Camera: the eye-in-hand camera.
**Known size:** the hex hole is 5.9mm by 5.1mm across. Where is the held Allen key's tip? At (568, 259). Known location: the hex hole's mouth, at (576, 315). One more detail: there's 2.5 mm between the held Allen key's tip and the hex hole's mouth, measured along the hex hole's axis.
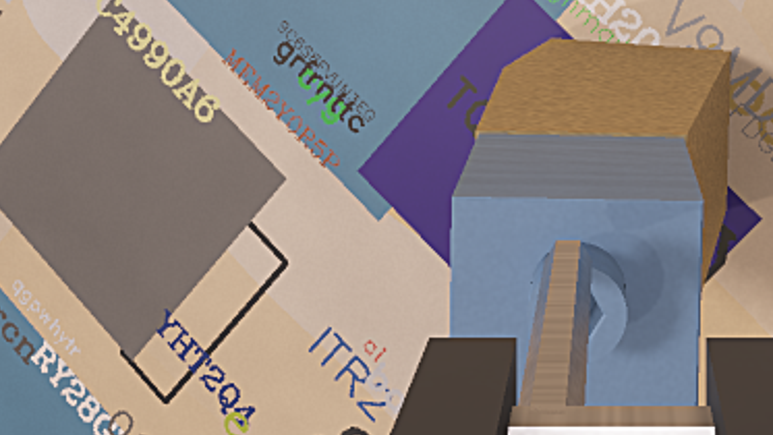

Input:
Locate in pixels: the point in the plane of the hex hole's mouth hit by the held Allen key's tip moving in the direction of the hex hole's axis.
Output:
(569, 250)

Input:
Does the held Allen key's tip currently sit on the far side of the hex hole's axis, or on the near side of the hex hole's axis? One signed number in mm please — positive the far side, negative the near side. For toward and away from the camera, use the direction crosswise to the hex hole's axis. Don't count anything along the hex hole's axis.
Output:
-7.3

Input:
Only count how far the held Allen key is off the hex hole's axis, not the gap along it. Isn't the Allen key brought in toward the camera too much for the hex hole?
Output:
Yes

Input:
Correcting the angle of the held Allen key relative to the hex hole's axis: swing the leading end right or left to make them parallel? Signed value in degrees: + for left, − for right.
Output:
+1

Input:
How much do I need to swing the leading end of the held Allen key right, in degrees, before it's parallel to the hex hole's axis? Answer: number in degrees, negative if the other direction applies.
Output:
-1

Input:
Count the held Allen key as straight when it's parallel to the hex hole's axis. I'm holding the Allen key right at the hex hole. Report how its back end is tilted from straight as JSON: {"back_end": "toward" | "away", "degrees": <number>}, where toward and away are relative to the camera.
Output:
{"back_end": "toward", "degrees": 2}

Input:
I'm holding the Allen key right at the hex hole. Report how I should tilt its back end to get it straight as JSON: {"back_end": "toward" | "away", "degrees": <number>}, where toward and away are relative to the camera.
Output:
{"back_end": "away", "degrees": 2}

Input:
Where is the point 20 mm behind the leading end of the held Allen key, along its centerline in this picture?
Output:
(557, 350)

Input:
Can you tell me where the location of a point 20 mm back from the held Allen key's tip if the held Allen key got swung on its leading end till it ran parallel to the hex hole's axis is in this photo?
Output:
(561, 357)
